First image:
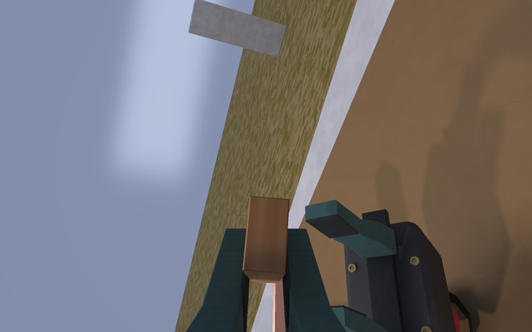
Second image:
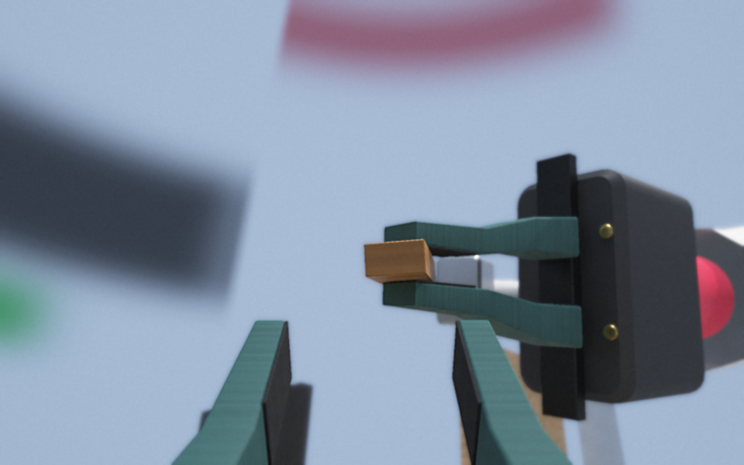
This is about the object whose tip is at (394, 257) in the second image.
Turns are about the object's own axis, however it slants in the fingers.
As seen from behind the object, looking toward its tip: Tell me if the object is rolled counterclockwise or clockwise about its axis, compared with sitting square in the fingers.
clockwise
